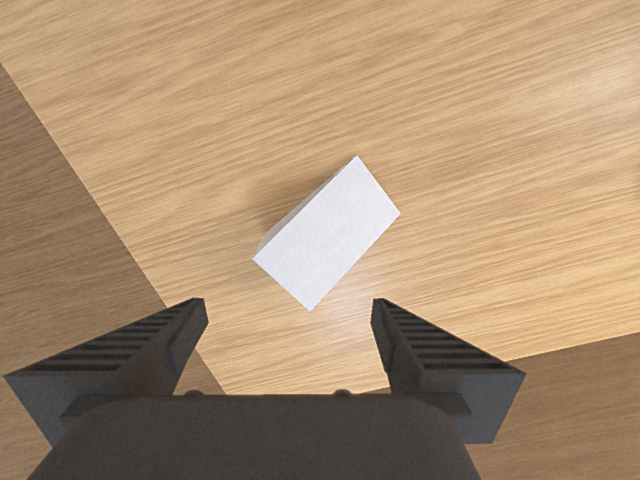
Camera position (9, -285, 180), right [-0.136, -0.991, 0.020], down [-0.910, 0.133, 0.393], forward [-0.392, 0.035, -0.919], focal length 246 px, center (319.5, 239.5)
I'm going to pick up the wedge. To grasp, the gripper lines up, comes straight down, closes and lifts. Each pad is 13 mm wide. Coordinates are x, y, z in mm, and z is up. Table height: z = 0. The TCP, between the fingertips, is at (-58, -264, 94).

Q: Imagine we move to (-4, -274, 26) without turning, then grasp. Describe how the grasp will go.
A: The fingers miss it, and close on air.

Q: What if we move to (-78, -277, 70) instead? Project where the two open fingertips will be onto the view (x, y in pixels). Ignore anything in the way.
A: (258, 306) and (386, 307)

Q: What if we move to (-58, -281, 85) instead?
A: (250, 292) and (402, 293)

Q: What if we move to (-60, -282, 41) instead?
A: (269, 253) and (381, 254)

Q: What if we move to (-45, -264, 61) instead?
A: (224, 250) and (356, 251)

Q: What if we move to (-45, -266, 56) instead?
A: (230, 245) and (358, 246)

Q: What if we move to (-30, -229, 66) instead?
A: (143, 236) and (286, 237)

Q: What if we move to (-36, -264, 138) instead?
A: (99, 358) and (405, 357)

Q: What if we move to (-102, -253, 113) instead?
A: (196, 422) and (360, 421)
